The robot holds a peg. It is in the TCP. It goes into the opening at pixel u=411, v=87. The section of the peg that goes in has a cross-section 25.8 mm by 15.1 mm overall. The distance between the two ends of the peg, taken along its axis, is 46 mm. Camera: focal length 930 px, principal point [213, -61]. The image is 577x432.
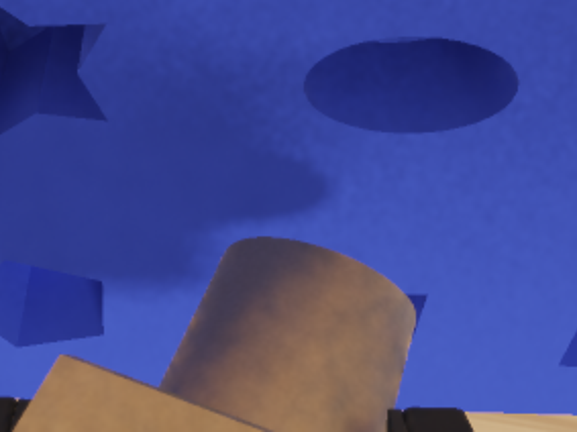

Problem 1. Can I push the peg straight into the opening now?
No. Tilt the peg's back end 20° to the right and 12° away from the viewer, pivoting on its leading end. Roll it 4° clockwise, as seen from its back end. Shift the peg 16.5 mm to the right and 13.0 mm toward the viewer. Then guide it straight in.
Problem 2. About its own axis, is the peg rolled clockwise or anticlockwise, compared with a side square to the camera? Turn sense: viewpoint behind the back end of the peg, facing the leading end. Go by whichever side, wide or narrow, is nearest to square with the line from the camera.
anticlockwise
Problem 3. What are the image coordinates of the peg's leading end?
[316, 287]
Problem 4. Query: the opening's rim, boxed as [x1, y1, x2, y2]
[304, 36, 518, 133]
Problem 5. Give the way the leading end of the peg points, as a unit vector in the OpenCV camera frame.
[0.37, -0.45, 0.81]
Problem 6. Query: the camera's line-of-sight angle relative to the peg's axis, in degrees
50°
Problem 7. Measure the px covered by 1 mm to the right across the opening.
7.4
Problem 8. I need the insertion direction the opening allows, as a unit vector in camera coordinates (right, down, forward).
[0.00, -0.60, 0.80]
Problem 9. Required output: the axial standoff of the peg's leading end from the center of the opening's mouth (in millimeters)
20.2 mm
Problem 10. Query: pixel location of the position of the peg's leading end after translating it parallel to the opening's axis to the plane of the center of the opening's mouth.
[304, 163]
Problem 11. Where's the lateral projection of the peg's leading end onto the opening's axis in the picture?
[439, 210]
